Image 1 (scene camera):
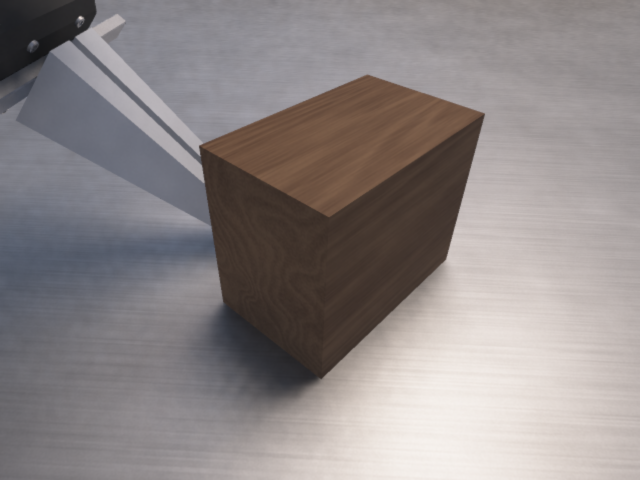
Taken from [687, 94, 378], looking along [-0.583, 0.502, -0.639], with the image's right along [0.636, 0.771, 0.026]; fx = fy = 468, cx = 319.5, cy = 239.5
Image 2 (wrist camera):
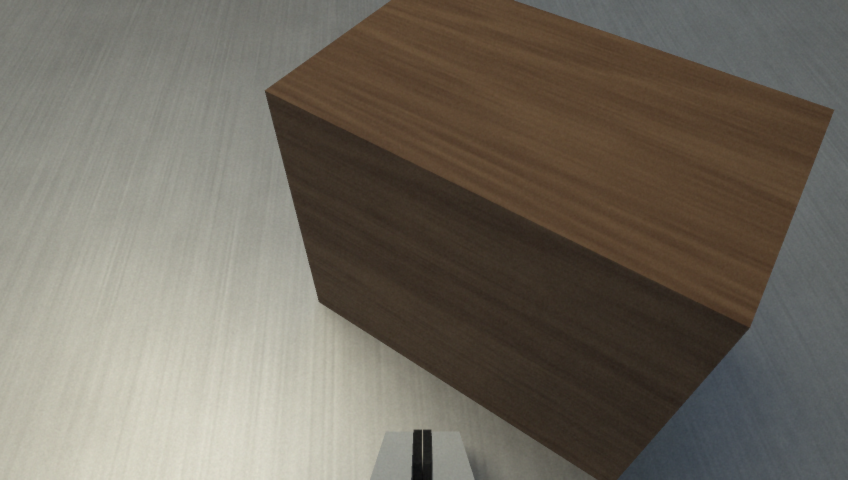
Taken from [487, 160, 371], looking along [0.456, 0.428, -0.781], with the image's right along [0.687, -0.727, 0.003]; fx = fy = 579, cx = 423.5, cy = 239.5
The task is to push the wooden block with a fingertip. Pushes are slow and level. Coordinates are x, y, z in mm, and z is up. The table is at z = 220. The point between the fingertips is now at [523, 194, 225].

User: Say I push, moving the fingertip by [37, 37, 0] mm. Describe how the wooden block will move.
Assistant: It slides, and turns clockwise by about 25° (seen from above).

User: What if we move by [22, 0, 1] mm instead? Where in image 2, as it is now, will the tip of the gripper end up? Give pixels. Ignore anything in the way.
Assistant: [479, 388]
